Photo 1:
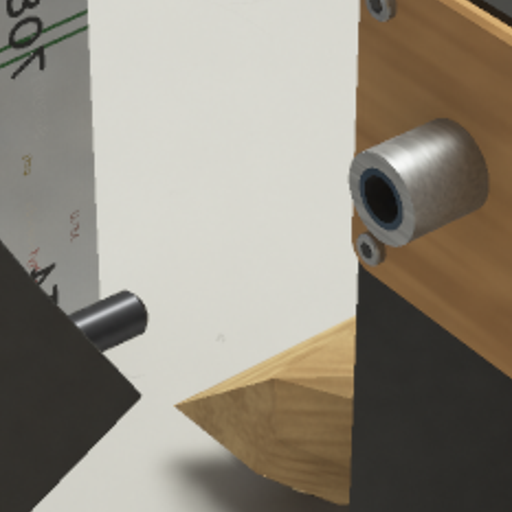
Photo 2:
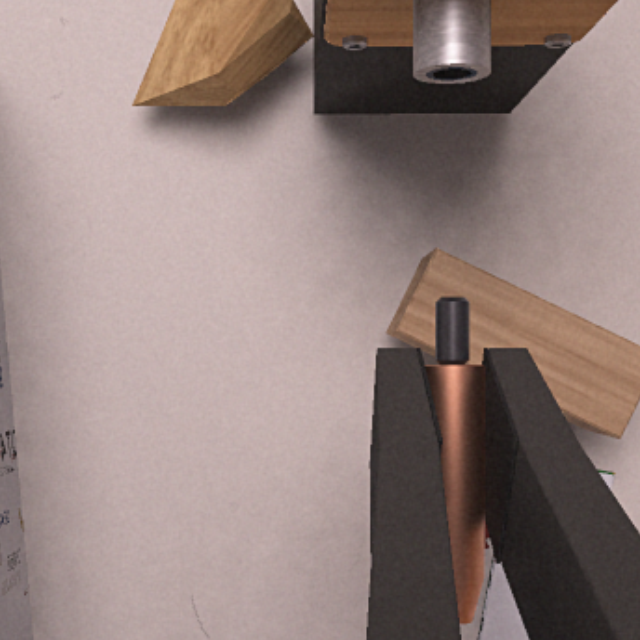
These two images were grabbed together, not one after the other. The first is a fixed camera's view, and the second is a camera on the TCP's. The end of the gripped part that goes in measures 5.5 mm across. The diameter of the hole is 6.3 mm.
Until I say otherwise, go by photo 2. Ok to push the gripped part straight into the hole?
Yes. It's lined up and straight, so guide it straight in.
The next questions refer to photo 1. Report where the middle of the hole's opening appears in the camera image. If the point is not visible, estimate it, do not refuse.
(381, 199)
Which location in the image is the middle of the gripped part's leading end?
(138, 309)
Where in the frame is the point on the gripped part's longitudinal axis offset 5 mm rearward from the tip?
(102, 326)
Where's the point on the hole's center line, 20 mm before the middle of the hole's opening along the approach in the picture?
(250, 259)
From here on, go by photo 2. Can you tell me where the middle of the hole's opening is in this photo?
(451, 73)
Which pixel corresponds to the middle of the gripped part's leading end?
(452, 297)
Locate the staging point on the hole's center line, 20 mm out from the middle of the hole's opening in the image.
(451, 197)
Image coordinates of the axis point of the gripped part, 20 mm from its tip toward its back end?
(452, 420)
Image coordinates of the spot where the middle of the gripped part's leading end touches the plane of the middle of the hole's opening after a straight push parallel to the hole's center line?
(452, 73)
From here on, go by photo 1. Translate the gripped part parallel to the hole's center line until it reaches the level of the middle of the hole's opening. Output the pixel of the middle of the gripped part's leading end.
(381, 197)
